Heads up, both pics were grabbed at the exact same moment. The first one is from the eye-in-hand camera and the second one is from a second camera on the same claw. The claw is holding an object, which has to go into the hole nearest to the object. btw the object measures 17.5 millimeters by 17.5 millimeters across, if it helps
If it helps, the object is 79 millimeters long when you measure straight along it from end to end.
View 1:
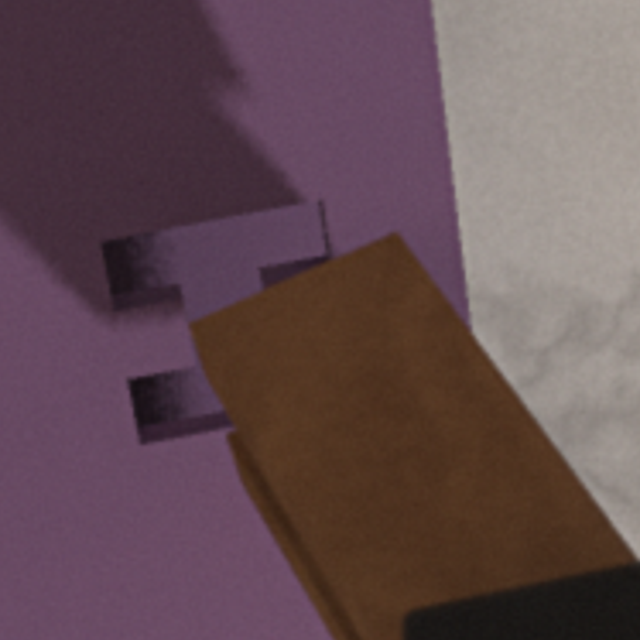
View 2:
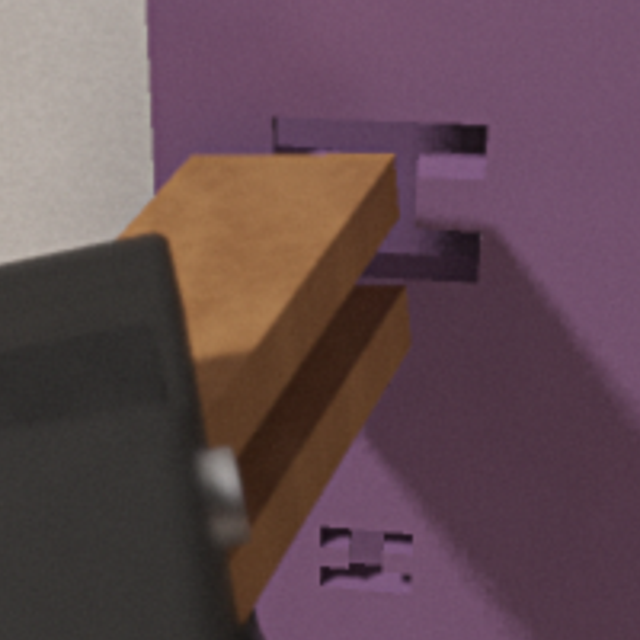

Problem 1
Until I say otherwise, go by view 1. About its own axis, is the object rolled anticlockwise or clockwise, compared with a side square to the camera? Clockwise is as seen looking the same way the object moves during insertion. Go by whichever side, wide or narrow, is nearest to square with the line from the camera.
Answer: clockwise
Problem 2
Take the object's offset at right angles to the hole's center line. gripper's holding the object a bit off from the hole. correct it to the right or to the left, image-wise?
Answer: to the left
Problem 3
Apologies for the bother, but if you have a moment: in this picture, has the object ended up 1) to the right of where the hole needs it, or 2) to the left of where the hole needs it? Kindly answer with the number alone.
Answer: 1
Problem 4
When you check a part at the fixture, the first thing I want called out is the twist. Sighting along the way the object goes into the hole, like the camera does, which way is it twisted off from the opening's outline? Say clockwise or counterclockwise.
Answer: counterclockwise
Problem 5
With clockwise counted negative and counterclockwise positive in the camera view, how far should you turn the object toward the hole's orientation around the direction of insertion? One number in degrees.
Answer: -9°
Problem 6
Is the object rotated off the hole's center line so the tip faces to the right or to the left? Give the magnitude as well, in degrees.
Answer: 9° left
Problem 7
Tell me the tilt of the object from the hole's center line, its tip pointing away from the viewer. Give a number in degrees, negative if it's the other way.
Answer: -18
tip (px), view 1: (314, 356)
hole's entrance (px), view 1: (229, 324)
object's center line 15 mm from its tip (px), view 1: (389, 471)
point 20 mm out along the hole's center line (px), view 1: (262, 424)
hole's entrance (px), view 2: (376, 201)
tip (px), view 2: (302, 247)
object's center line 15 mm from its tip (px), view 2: (250, 317)
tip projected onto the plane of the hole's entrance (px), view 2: (310, 191)
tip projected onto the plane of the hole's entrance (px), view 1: (300, 320)
